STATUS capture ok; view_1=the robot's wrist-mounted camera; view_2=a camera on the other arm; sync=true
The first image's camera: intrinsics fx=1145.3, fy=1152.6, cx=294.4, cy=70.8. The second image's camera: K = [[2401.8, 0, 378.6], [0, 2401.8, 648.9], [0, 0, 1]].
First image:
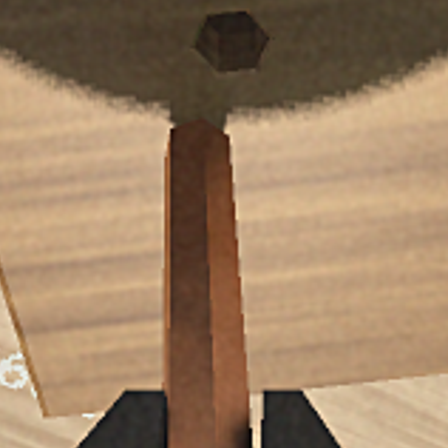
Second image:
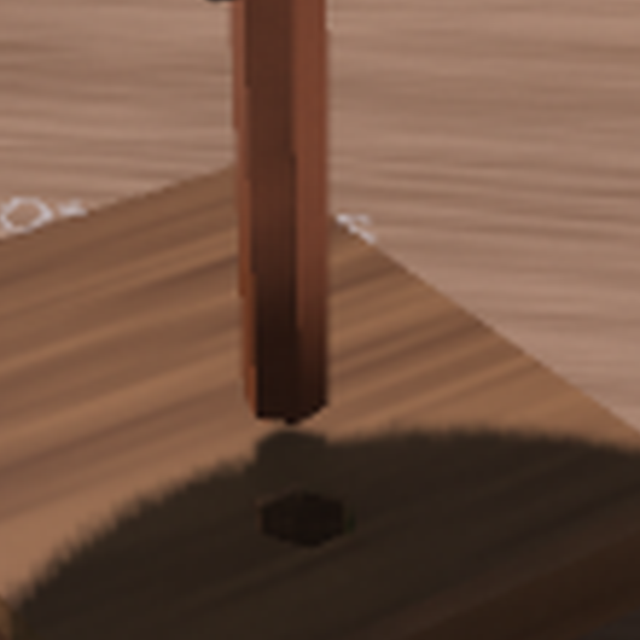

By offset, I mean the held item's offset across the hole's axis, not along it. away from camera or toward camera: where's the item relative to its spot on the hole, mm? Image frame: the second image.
away from camera, 11.4 mm
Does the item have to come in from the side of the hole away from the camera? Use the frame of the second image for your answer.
Yes
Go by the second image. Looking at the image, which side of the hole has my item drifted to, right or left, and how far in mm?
Left, 1.9 mm
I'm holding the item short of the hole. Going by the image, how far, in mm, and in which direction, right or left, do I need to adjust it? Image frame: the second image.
1.9 mm, right
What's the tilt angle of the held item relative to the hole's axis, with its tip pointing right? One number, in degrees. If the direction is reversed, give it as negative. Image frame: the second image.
3
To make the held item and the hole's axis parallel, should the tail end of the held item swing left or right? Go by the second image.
Right
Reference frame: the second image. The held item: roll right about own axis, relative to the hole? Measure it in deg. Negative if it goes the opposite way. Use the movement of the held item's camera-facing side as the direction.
11
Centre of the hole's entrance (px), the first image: [231, 44]
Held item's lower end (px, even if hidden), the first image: [197, 144]
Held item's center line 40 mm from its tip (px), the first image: [205, 410]
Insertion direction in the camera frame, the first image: [-0.03, -0.51, 0.86]
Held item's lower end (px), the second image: [286, 403]
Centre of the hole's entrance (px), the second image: [304, 514]
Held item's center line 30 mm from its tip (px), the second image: [280, 97]
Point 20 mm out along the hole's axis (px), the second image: [313, 314]
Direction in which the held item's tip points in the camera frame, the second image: [-0.01, 0.75, 0.66]
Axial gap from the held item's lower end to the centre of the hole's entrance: 3.7 mm
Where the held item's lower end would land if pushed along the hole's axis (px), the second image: [285, 438]
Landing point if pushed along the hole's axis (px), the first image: [198, 126]
